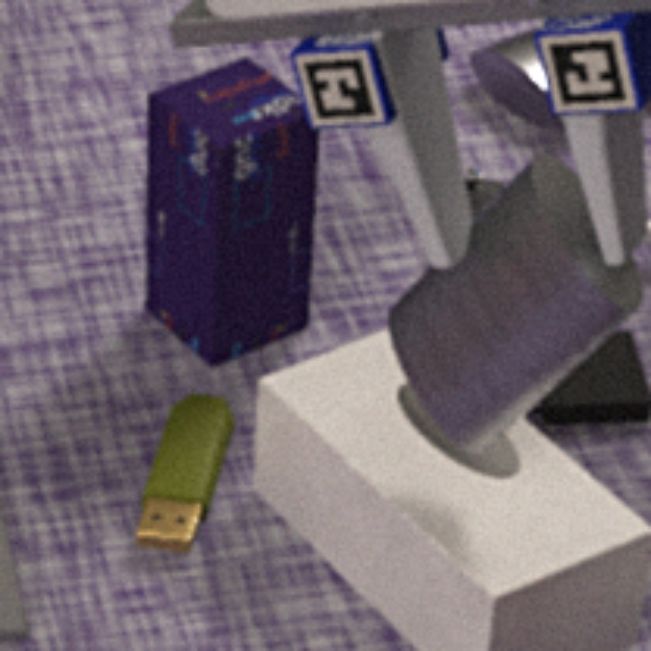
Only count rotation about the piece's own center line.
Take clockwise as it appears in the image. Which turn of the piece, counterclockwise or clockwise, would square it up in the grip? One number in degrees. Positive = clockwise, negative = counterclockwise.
-33.3

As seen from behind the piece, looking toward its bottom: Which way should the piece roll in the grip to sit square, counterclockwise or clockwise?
counterclockwise

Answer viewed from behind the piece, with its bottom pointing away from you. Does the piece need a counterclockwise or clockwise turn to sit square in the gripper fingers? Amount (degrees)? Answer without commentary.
33.3 degrees counterclockwise
